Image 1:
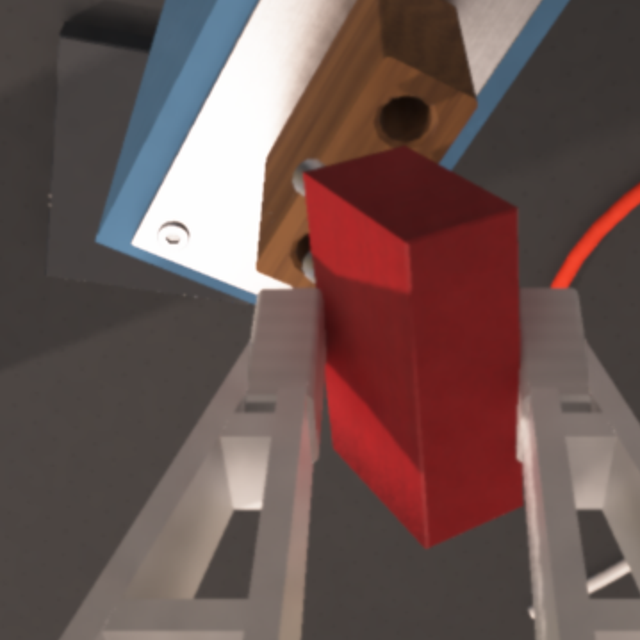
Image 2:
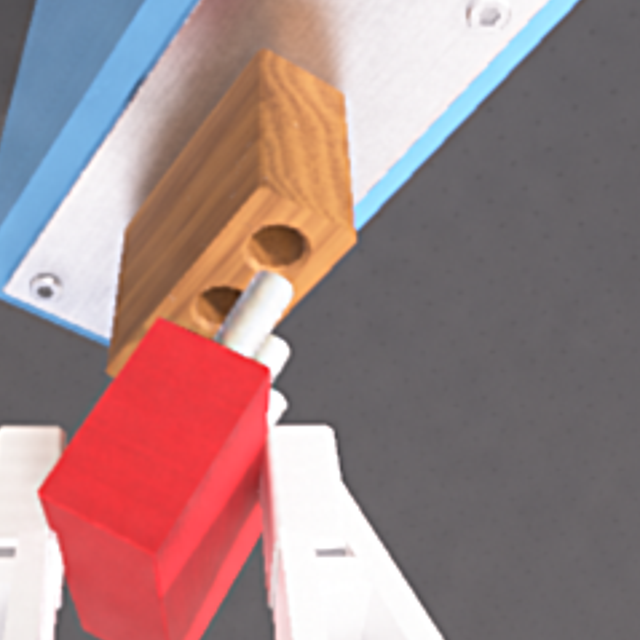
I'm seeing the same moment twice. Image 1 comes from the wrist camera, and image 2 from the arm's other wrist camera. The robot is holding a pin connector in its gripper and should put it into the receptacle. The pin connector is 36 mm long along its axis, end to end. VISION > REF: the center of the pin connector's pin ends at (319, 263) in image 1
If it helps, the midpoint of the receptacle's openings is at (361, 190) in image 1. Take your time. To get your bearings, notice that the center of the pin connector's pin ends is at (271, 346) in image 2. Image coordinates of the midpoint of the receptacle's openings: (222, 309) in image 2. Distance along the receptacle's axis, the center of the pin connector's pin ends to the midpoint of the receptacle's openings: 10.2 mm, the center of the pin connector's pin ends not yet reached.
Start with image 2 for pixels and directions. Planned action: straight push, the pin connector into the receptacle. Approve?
Not yet. Swing the pin connector's tail end 27.4° to the right and 10.8° nearer to the camera, pivoting on its leading end. Twist it 30.5° clockwise, as seen from its tail end. Shift the pin connector 6.0 mm to the left and 4.1 mm further from the camera. Then guide it straight in.
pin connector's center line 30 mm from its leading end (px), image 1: (440, 362)
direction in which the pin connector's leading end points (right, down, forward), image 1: [-0.51, -0.35, 0.79]
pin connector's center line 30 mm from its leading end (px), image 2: (141, 551)
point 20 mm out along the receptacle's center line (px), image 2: (218, 430)
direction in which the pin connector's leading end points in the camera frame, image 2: [0.51, -0.75, 0.42]
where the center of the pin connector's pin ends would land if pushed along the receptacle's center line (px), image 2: (270, 286)
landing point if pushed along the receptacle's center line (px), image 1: (319, 218)

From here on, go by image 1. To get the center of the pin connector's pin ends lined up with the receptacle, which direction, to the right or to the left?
right

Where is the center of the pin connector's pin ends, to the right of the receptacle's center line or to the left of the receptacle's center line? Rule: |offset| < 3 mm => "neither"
left
